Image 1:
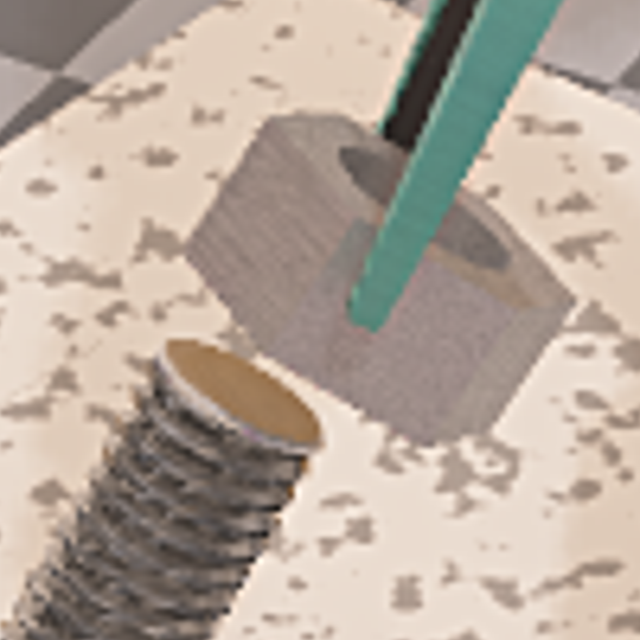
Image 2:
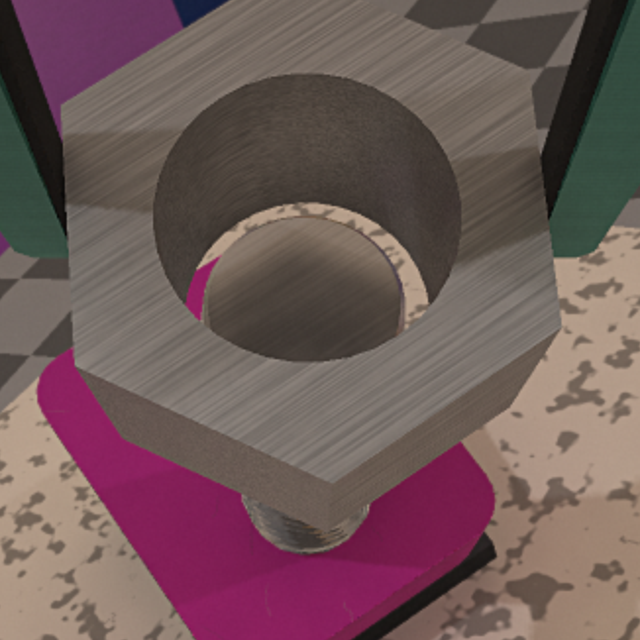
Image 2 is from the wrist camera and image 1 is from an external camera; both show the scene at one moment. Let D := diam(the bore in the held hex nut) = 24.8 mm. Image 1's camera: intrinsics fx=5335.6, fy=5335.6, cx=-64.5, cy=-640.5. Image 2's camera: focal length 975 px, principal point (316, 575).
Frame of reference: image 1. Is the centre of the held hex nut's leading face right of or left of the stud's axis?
Right
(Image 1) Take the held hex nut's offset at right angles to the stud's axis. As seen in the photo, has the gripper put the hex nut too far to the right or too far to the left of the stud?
It has put it too far to the right.
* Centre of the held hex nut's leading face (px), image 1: (334, 344)
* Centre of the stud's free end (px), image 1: (243, 389)
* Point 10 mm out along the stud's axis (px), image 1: (282, 320)
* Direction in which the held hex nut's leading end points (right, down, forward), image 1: [-0.52, 0.84, 0.16]
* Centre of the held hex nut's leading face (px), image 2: (307, 317)
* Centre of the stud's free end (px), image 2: (304, 304)
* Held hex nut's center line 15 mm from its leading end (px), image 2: (307, 246)
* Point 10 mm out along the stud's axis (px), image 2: (303, 256)
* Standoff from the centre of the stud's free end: 10 mm
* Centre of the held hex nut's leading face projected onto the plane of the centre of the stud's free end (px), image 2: (307, 361)
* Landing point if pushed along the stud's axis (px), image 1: (294, 415)
